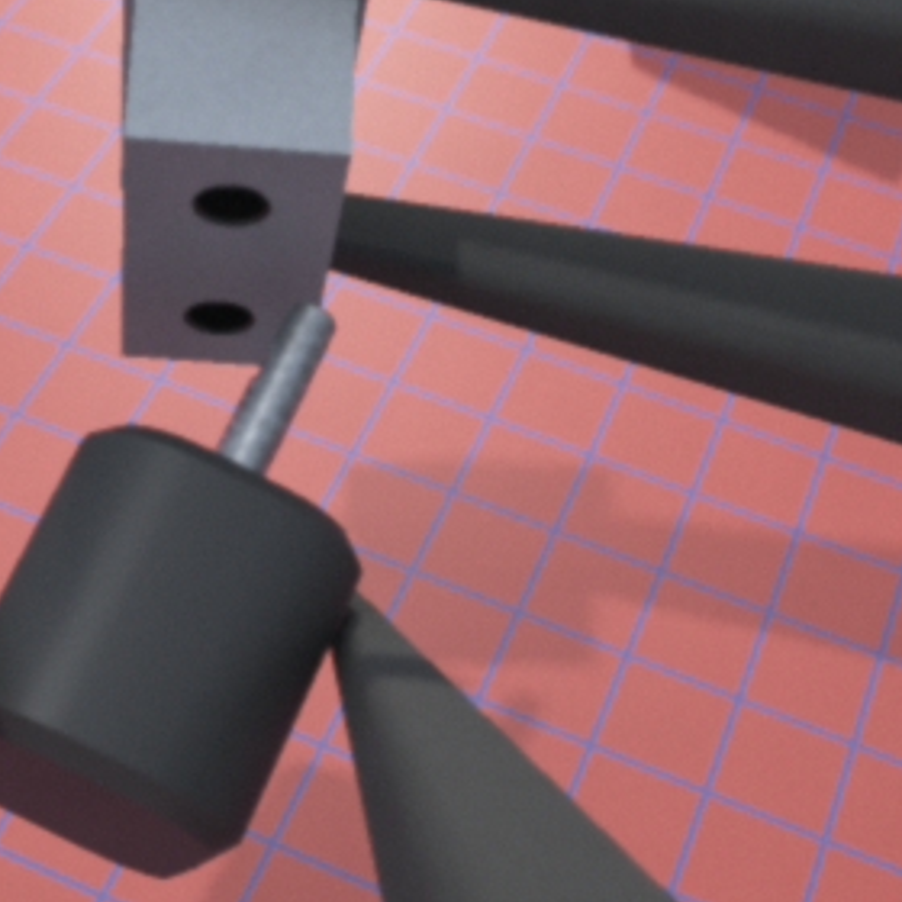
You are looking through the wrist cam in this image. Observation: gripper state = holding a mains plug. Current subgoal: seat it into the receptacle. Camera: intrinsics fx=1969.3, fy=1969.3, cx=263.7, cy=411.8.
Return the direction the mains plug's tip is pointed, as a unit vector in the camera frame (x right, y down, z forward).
[0.41, -0.84, 0.35]
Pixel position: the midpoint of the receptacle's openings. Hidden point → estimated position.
[225, 265]
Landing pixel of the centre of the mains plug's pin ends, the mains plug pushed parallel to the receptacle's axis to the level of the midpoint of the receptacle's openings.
[294, 321]
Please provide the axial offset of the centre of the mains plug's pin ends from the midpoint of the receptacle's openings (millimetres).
3 mm
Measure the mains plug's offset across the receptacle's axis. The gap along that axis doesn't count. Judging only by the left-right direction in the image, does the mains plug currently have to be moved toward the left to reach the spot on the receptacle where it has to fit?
Yes
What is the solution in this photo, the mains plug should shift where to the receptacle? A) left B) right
A
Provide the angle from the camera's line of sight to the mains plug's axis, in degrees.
67 degrees
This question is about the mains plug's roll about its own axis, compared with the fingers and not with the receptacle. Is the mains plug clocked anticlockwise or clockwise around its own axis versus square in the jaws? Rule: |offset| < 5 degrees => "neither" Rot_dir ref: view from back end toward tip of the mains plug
Clockwise
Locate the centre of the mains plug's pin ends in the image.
[293, 350]
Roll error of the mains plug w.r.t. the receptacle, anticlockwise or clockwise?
Clockwise
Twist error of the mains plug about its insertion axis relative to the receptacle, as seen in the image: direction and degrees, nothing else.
clockwise 8°
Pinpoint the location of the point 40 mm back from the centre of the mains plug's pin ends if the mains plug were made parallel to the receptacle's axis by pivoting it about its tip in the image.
[273, 794]
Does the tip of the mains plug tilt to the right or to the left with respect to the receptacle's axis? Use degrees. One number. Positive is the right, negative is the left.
22
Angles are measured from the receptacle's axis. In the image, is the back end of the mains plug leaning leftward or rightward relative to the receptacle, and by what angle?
Leftward, 22°
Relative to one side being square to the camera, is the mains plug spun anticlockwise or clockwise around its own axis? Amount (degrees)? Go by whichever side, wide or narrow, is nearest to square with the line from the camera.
Clockwise, 2 degrees
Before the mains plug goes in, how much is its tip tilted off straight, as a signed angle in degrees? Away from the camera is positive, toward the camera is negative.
-4°
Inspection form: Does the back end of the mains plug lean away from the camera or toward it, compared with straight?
The back end leans 4° away from the camera.
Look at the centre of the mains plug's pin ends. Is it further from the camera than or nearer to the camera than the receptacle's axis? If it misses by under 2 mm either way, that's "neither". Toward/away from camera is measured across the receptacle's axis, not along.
Further
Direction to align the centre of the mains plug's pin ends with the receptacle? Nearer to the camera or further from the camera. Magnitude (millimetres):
Nearer, 9 mm
